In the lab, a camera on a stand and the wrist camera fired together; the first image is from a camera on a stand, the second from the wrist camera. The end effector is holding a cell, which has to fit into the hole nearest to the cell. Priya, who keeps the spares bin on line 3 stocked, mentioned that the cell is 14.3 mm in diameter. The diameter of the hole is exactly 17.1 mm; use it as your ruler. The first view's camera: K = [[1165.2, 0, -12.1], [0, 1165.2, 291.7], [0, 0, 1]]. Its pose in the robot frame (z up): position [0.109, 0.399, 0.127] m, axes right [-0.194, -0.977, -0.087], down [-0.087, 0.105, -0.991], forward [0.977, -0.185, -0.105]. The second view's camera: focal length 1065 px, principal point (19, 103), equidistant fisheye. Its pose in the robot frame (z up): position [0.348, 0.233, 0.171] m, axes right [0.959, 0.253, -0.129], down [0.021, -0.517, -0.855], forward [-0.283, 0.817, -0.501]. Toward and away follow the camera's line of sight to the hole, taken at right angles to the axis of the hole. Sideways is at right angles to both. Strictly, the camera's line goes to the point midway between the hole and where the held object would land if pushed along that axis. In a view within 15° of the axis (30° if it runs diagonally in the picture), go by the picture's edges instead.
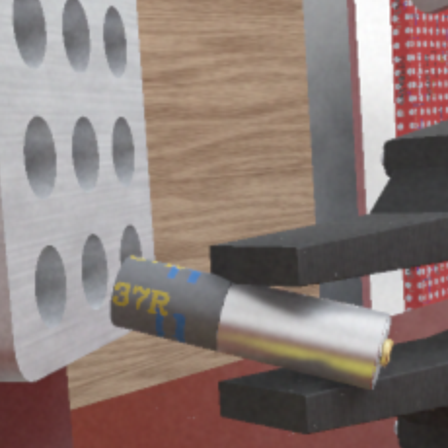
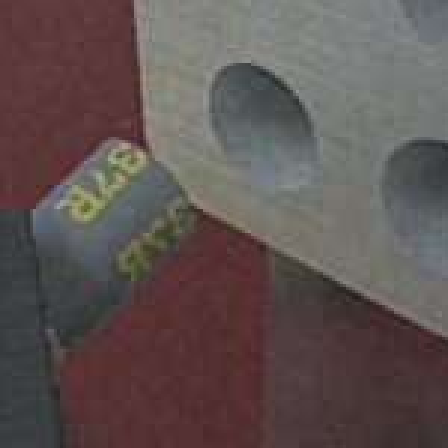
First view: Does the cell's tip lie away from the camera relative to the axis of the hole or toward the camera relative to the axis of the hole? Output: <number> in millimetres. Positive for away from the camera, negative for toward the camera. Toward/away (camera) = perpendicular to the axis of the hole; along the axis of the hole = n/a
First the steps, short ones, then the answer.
The first view: tip at (121, 290), hole at (51, 286)
The second view: tip at (150, 185), hole at (260, 128)
Let g be the gap along the axis, d the offset away from the first view's camera, and s the offset downward in the first view
s ≈ 1.3 mm
In the first view it looks 13.8 mm out along the axis: 0.92 g + 0.38 d = 13.8
In the second view it looks -1.3 mm across the axis (down is positive): 0.78 d + 0.63 s = -1.3
Solving: g = 16.1 mm, d = -2.7 mm
=> -2.7
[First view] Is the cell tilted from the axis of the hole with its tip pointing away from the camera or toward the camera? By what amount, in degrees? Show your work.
If it were straight, the cell would be seen about 71° from end-on
It's seen about 74° from end-on
Its back end leans 74 - 71 = 3° away from the camera, so its tip points toward the camera
=> toward, 3°
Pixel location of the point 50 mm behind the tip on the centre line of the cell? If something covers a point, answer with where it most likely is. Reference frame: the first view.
(382, 352)
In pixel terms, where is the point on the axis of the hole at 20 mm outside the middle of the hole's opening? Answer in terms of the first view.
(144, 283)
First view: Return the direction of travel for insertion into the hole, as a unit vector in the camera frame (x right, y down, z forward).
[-0.90, 0.03, 0.43]
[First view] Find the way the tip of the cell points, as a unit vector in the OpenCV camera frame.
[-0.90, -0.22, 0.37]
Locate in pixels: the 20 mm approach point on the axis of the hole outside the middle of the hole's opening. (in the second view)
(142, 204)
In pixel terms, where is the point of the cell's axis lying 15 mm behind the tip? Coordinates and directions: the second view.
(59, 274)
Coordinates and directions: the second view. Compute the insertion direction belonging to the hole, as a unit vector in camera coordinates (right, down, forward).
[0.77, -0.40, 0.49]
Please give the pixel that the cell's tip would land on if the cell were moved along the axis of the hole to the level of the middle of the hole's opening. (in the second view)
(242, 126)
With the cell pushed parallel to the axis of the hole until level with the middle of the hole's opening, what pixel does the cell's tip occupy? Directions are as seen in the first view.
(46, 293)
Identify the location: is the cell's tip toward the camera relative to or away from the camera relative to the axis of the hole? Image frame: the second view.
away
